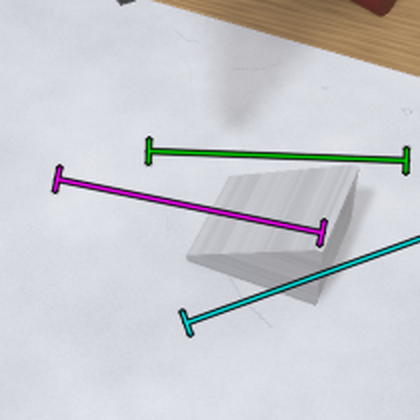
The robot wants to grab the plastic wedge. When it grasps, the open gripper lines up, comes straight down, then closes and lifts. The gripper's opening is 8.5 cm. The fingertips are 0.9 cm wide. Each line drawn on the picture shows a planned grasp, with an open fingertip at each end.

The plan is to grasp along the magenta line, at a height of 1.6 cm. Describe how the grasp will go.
A finger hits the plastic wedge on the way in.
